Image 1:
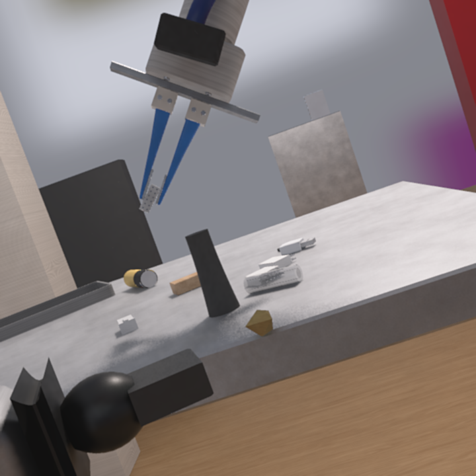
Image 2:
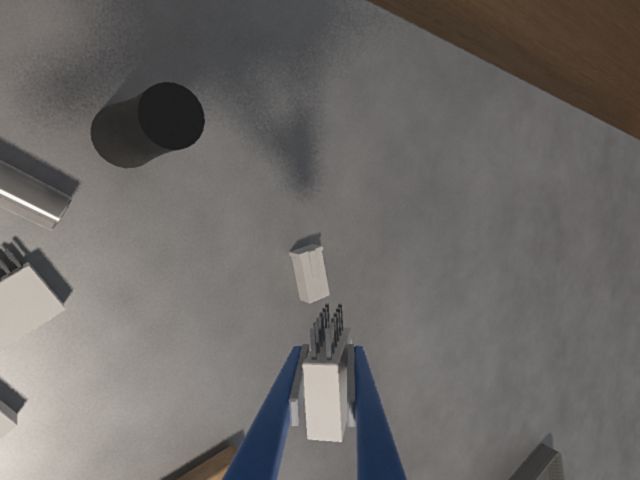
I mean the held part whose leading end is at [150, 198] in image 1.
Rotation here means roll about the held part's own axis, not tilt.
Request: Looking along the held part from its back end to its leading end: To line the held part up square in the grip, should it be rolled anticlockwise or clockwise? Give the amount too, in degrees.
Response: 7.8° clockwise
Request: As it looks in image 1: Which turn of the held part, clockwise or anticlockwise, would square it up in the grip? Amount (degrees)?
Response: 7.8° anticlockwise
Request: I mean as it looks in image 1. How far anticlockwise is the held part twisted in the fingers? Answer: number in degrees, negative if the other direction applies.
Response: -7.8
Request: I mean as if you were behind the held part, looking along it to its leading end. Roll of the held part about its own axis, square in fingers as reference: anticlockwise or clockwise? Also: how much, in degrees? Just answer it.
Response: 7.8° anticlockwise
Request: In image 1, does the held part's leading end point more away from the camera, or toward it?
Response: Toward
